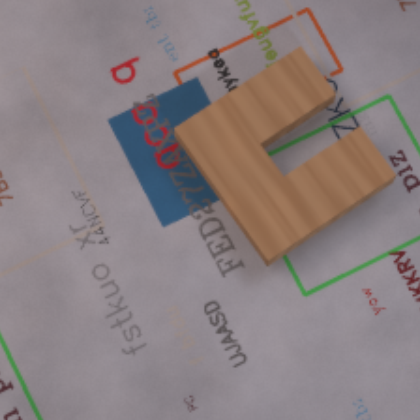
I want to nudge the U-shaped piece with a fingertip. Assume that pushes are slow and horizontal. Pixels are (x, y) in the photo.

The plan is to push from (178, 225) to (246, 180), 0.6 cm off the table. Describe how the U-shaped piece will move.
It slides along with almost no turn.
